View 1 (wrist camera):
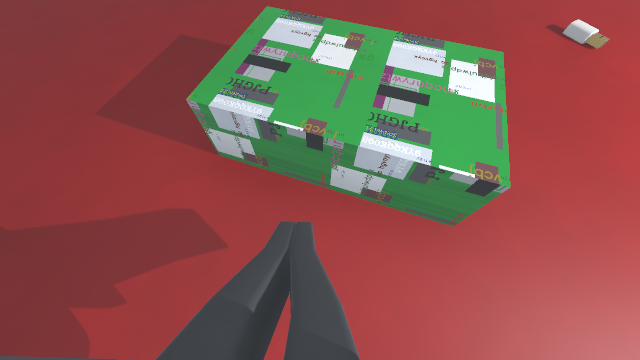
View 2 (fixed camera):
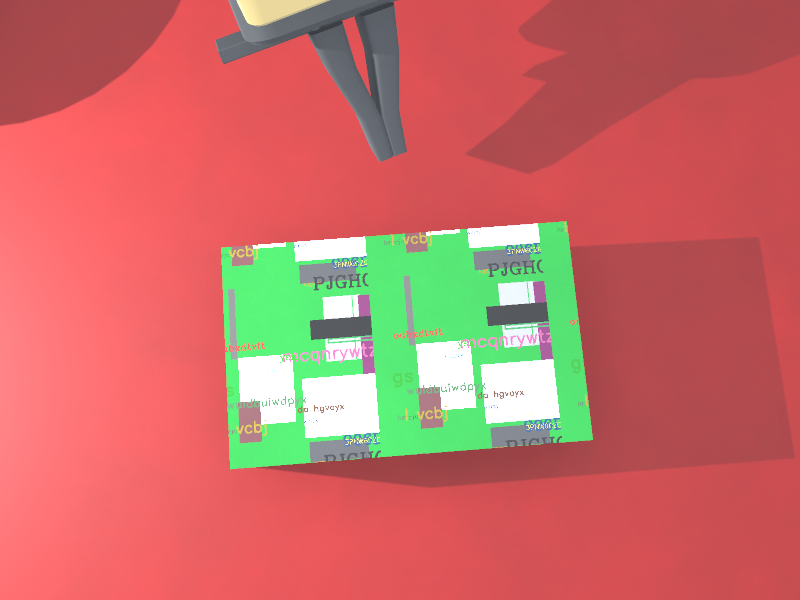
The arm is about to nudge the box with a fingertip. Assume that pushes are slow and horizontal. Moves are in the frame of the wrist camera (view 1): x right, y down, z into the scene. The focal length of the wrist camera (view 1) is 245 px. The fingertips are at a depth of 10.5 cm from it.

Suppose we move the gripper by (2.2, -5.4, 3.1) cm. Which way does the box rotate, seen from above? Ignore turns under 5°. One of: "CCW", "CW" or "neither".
neither

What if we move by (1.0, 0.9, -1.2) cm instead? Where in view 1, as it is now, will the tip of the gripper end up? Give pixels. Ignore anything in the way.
(319, 273)

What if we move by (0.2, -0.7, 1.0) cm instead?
(302, 222)

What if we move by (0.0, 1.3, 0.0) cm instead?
(295, 273)

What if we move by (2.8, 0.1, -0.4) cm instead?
(363, 247)

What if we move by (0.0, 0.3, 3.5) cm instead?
(301, 232)

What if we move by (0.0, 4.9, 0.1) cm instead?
(296, 355)
